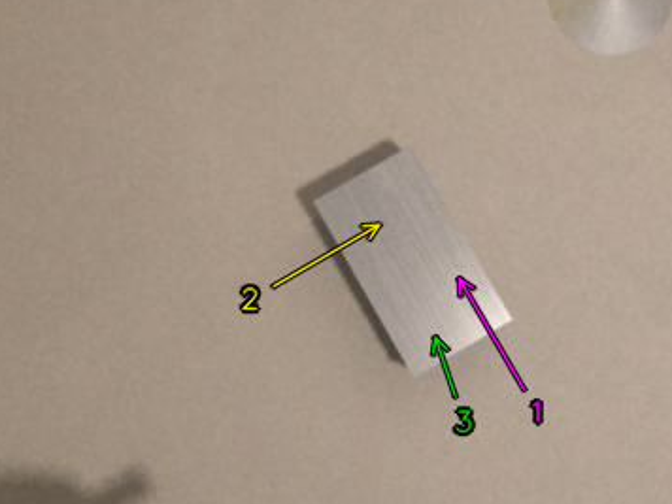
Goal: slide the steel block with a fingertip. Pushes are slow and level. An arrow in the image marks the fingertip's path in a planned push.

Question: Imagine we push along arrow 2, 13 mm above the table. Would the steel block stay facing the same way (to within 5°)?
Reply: No
